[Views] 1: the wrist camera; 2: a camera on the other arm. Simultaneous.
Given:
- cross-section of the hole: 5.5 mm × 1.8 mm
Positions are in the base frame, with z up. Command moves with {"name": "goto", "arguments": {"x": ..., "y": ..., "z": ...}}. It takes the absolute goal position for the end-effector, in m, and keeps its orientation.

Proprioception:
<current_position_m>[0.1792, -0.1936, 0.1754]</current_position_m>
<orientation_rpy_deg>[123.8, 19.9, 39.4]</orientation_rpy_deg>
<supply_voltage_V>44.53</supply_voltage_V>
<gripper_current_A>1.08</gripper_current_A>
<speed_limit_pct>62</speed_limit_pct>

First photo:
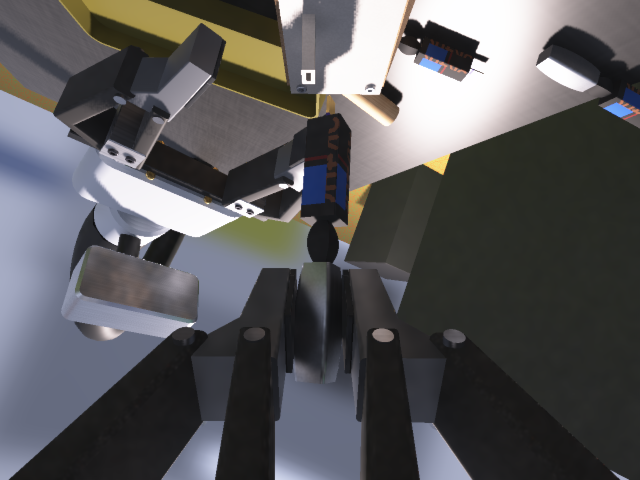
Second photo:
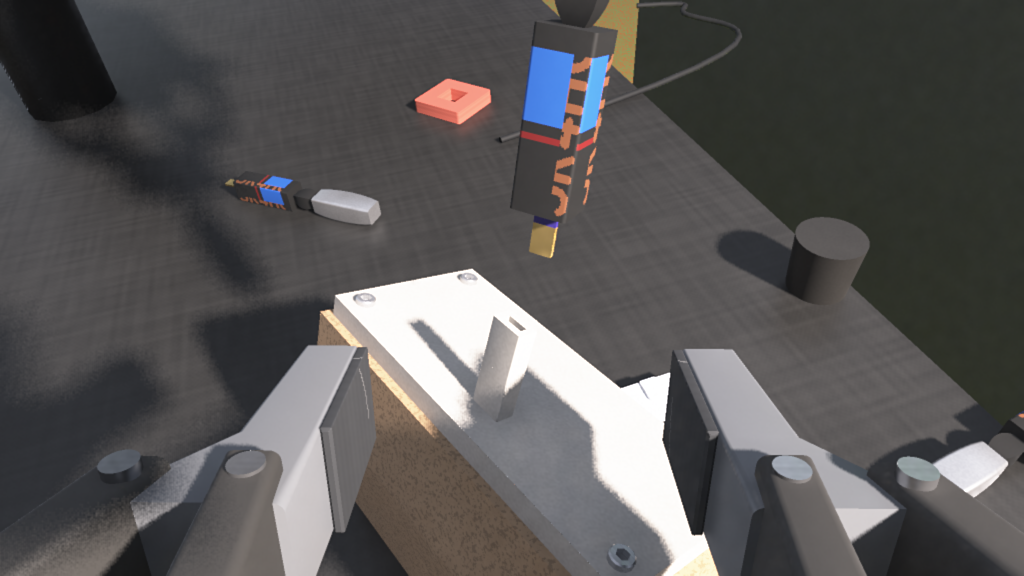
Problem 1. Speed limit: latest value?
62%
